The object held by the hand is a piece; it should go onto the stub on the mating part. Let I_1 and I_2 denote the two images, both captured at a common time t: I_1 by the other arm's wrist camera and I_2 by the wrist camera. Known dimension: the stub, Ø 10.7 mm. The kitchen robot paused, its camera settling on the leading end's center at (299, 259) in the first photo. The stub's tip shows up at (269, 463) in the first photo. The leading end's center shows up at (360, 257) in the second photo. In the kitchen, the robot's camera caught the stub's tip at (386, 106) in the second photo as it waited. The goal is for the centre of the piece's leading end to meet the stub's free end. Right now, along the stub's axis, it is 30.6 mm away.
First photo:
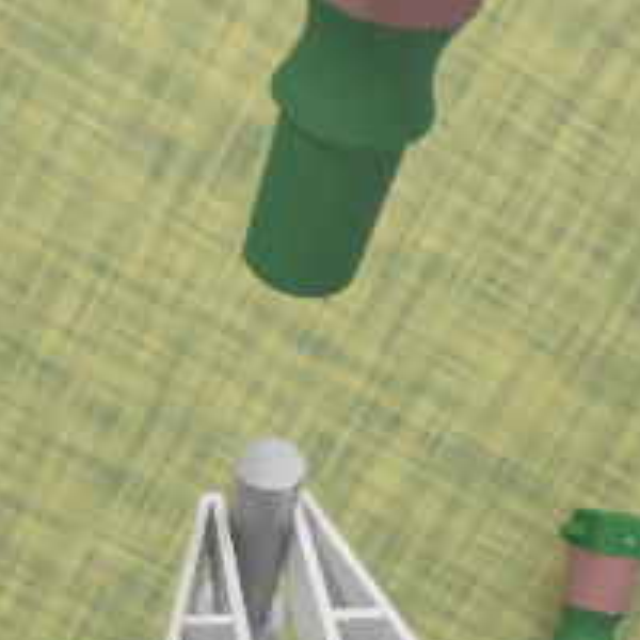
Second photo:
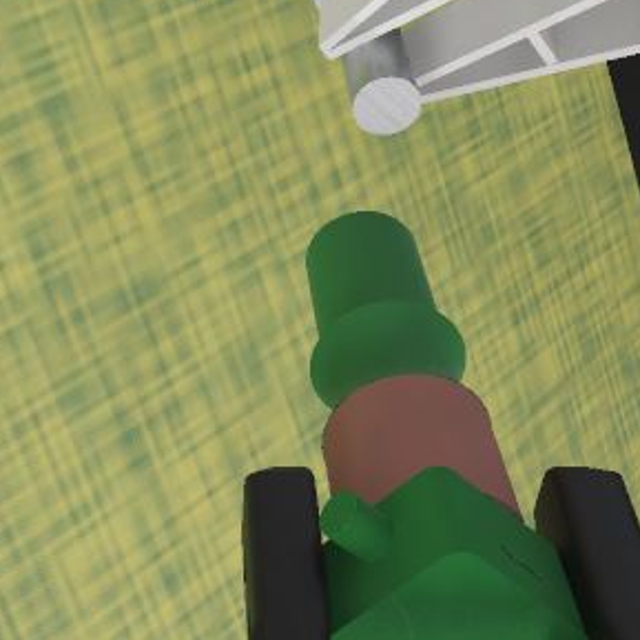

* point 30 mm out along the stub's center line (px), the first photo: (301, 306)
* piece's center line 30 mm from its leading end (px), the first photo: (370, 43)
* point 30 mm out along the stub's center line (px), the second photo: (418, 227)
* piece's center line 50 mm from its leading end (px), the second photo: (427, 525)
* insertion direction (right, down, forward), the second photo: [0.00, -0.61, 0.79]
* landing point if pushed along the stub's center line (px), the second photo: (336, 131)
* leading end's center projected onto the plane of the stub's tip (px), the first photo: (268, 421)
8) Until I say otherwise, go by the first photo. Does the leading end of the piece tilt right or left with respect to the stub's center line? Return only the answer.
left
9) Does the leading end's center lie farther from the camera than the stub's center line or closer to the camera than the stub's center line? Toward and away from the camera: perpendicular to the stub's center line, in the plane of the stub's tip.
farther
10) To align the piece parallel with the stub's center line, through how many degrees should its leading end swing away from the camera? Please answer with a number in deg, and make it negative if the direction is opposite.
-3
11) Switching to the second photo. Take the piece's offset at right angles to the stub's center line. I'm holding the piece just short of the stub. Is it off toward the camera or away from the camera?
It's off away from the camera.
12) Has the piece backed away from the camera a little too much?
Yes
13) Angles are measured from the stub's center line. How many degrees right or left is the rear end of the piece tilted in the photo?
2° right.
